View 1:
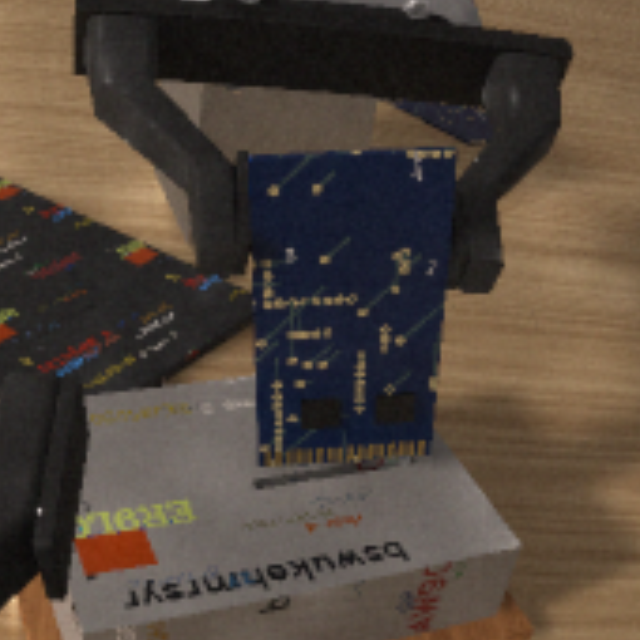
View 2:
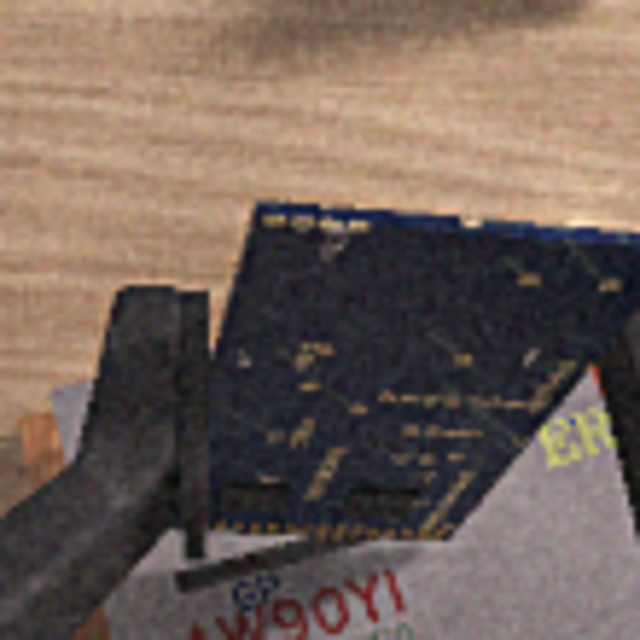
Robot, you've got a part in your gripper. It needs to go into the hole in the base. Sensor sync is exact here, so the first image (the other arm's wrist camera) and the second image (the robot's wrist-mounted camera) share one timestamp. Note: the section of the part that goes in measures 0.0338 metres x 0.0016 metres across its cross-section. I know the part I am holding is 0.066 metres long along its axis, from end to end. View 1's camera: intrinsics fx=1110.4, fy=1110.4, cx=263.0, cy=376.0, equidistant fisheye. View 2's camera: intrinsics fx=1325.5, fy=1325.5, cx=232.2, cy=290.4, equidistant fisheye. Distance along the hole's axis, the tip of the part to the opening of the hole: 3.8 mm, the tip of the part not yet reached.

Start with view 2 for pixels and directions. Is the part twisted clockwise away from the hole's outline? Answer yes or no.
Yes
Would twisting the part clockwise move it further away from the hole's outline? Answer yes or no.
Yes
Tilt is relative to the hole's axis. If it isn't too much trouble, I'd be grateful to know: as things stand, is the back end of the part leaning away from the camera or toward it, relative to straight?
Away
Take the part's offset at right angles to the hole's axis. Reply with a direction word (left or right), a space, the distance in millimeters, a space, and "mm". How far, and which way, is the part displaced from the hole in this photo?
left 1.1 mm
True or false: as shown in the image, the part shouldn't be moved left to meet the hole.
True
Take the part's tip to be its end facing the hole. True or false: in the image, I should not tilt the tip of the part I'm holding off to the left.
True
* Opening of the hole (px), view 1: (336, 471)
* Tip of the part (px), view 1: (344, 459)
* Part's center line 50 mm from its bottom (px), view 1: (351, 238)
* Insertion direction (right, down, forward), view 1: [-0.11, 0.81, 0.57]
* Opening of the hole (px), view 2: (316, 545)
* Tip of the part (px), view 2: (310, 531)
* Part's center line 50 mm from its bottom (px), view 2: (422, 329)
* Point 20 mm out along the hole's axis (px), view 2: (327, 490)
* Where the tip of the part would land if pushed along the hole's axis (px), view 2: (308, 540)
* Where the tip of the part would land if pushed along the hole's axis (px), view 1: (341, 473)
